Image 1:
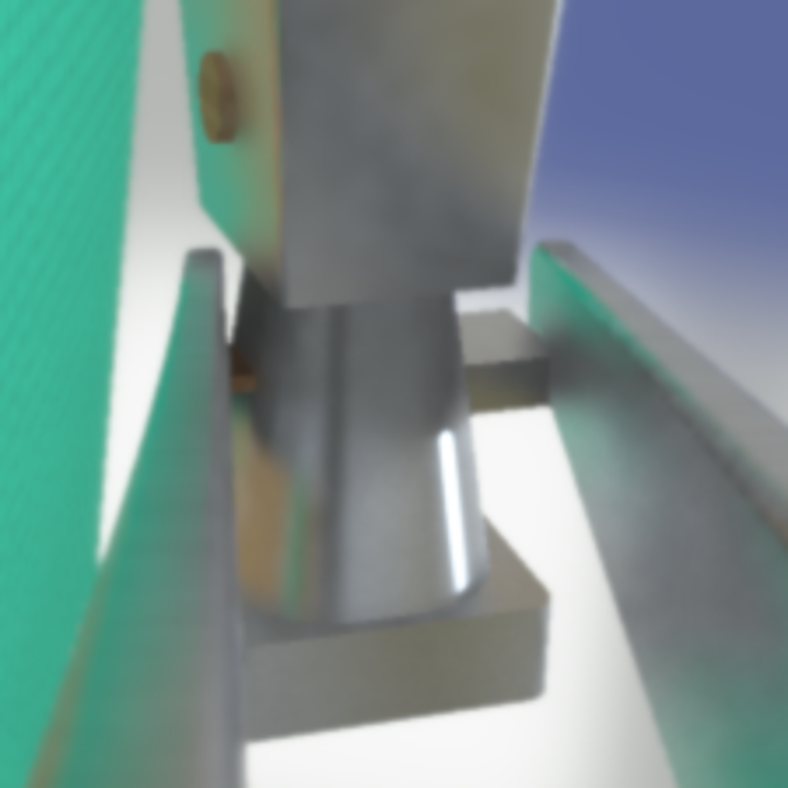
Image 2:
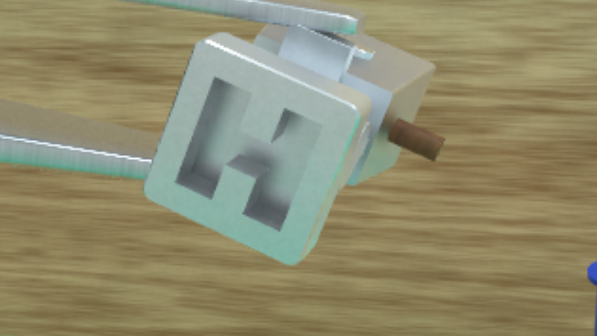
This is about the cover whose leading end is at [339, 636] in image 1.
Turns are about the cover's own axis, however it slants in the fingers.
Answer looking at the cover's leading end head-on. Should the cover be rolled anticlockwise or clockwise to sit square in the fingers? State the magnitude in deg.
13.5 degrees anticlockwise
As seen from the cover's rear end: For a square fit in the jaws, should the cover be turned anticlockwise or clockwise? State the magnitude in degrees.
13.5 degrees clockwise
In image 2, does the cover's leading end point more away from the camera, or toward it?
Toward
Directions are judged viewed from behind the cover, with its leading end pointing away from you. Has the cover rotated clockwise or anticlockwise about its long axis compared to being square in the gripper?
Anticlockwise
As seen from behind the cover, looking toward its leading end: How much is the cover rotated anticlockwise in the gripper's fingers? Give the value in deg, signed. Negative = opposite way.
13.5
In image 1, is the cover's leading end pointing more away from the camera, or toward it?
Away
